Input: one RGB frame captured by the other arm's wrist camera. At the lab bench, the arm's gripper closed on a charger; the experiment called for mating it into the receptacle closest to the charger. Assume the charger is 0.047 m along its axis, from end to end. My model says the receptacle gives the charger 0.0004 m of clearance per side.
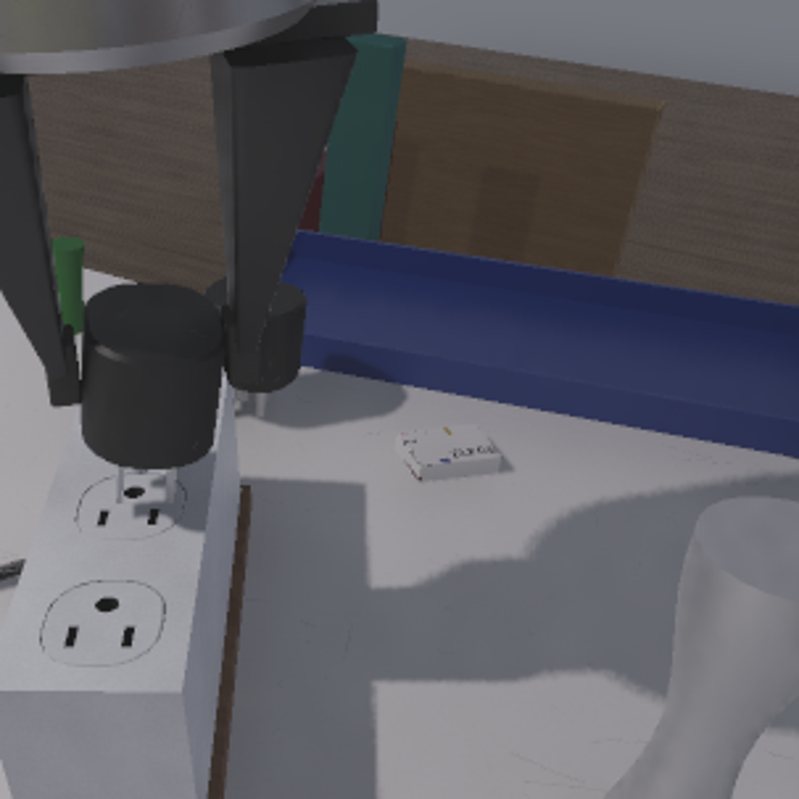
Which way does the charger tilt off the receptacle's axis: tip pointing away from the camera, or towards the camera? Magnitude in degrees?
away, 6 degrees

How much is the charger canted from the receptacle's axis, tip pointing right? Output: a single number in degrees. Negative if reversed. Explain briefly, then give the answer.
Tip at [142, 483]
30 mm back along its center line: [150, 382]
If it were straight, that would be at [127, 377]
The difference has a component of 21.9 px right
At about 4.26 px/mm, that's 21.9 / 4.26 = 5.1 mm
Its tail end leans asin(5.1 / 30) = 10° that way, so its tip points left
Final answer: -10

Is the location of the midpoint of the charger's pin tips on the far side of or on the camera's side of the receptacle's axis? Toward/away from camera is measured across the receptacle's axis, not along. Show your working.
Tip at [142, 483], receptacle at [131, 505]
Gap along the axis ≈ 4.4 mm
Pushed straight in, it lands at [144, 498]
Its miss has a component of 5.2 px away from the camera
Scale that way ≈ 2.19 px/mm
Offset = 5.2 / 2.19 = 2.4 mm
Final answer: far side

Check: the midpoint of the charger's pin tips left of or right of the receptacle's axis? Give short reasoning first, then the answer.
Tip at [142, 483], receptacle at [131, 505]
Gap along the axis ≈ 4.4 mm
Pushed straight in, it lands at [144, 498]
Its miss has a component of 14.3 px right
Scale that way ≈ 3.94 px/mm
Offset = 14.3 / 3.94 = 3.6 mm
Final answer: right

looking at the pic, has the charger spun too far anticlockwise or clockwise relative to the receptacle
anticlockwise

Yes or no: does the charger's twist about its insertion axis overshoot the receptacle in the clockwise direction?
No
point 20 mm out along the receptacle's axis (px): [120, 437]
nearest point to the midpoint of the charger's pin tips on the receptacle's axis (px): [128, 490]
